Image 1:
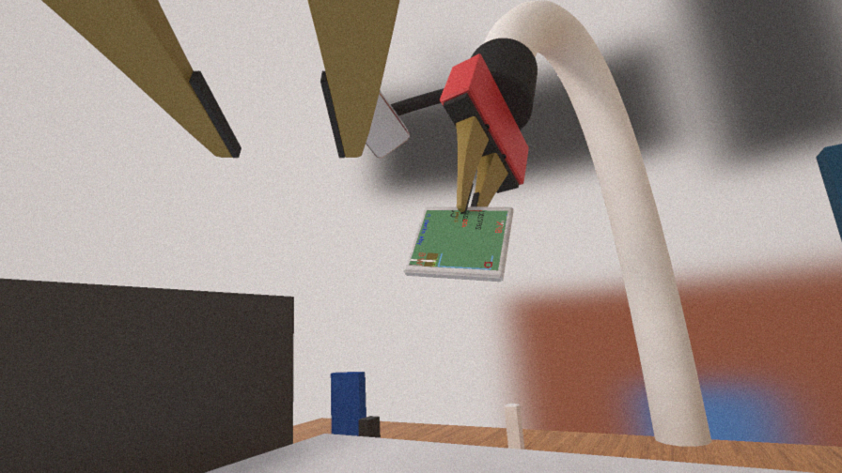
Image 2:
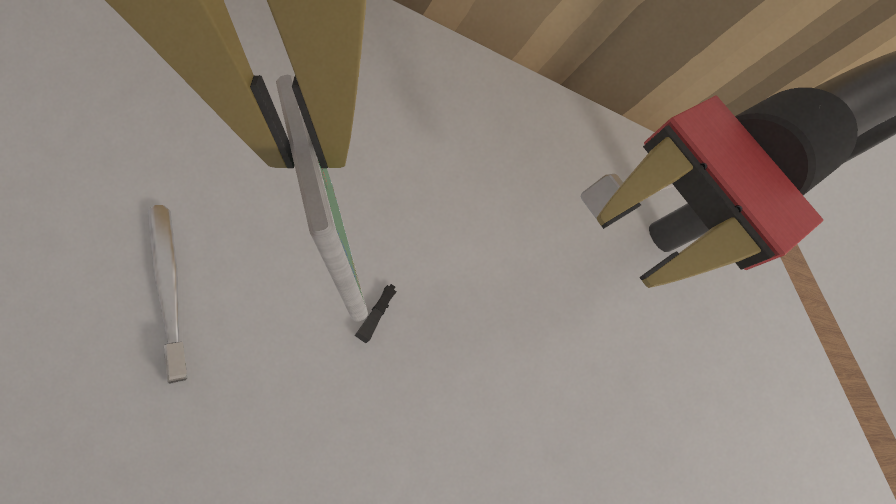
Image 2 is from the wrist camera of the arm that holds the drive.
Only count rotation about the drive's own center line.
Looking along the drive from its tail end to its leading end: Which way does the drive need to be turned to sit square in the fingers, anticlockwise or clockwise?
Clockwise

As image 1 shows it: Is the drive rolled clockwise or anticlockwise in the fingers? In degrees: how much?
19° clockwise
